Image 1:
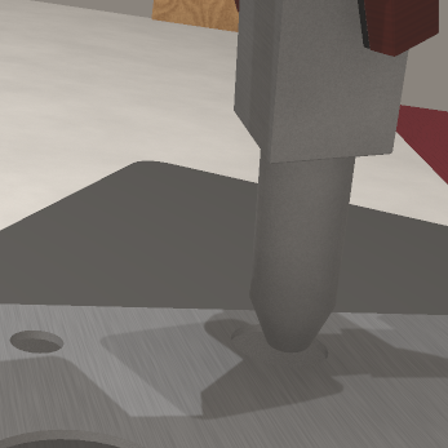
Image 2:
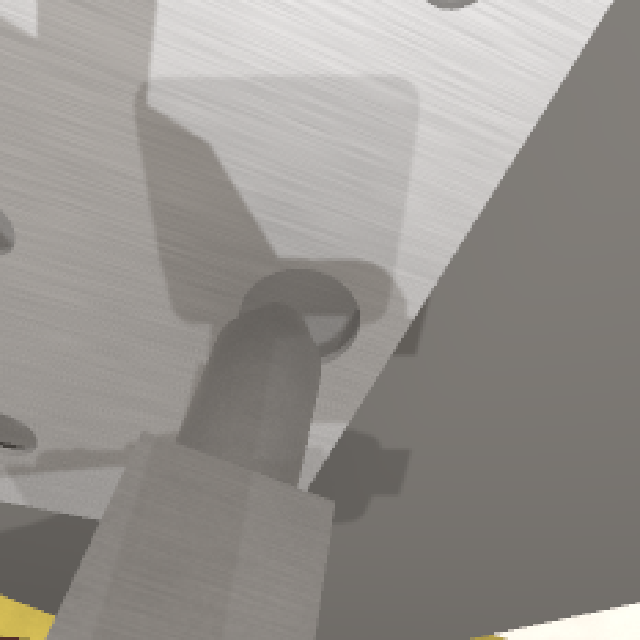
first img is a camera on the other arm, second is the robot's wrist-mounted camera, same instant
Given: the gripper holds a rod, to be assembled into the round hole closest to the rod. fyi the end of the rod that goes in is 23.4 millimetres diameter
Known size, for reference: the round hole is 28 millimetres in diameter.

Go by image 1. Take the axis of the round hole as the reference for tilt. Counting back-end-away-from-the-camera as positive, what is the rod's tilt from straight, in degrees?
-13 degrees
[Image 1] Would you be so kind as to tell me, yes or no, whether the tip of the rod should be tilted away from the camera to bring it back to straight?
No
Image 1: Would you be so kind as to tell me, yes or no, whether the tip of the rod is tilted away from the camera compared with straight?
Yes
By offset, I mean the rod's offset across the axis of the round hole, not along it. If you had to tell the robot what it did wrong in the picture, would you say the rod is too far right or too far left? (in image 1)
I'd say it's too far right.
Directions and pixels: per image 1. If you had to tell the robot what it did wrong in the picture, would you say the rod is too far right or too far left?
I'd say it's too far right.
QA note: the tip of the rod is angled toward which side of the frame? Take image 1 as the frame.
Right
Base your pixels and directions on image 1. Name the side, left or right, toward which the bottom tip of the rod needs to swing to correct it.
left
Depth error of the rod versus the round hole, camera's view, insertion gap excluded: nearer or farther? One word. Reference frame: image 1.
nearer
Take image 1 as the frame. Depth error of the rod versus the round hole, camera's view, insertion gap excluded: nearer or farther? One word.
nearer
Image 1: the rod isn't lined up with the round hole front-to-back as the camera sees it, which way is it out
forward, toward the camera
